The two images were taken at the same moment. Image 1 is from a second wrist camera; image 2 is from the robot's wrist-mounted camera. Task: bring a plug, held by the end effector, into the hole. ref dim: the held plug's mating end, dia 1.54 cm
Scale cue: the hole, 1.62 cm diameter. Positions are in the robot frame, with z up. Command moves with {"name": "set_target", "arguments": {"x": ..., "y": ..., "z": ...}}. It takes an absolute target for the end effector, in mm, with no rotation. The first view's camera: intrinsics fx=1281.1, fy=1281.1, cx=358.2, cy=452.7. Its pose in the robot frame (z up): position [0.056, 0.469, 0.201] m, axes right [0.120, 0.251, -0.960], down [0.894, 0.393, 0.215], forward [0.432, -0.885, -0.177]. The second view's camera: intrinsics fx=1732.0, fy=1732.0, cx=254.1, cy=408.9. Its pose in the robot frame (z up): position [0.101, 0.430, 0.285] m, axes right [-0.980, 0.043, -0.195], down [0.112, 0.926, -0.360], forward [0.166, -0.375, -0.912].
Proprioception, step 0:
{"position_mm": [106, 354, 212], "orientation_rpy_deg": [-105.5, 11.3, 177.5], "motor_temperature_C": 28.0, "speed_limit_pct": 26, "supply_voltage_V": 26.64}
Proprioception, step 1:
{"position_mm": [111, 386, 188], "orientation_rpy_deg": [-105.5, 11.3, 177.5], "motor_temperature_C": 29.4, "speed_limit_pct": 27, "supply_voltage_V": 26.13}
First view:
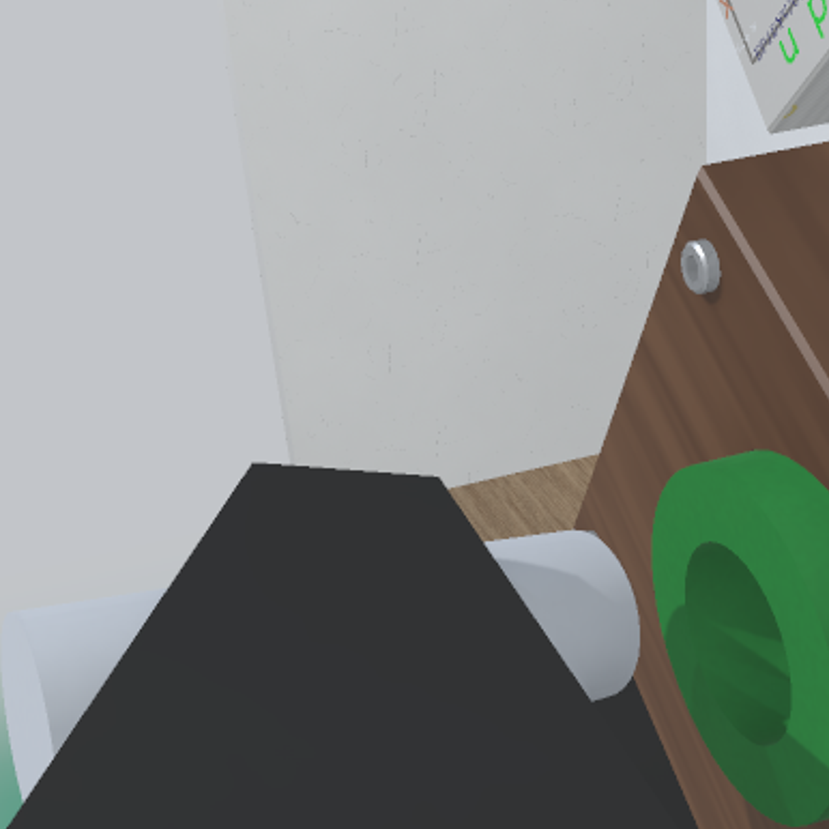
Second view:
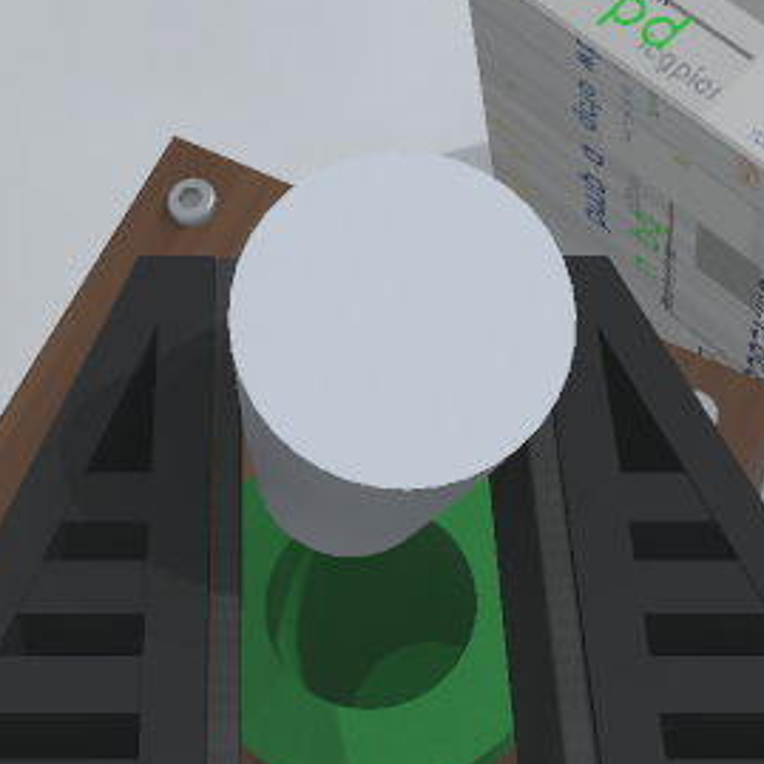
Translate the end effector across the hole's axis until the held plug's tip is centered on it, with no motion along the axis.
{"name": "set_target", "arguments": {"x": 111, "y": 394, "z": 188}}
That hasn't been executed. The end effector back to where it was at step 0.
{"name": "set_target", "arguments": {"x": 106, "y": 354, "z": 212}}
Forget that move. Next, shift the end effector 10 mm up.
{"name": "set_target", "arguments": {"x": 111, "y": 386, "z": 198}}
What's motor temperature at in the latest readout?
29.4 C
